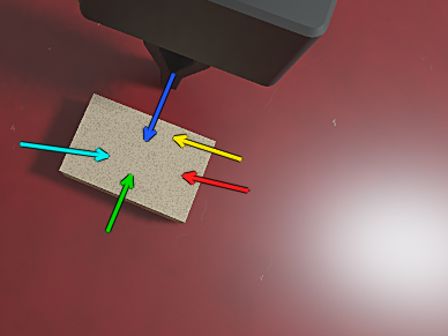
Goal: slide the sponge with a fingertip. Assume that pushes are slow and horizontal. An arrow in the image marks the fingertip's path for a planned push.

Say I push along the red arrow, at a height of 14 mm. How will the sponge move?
It slides along with almost no turn.
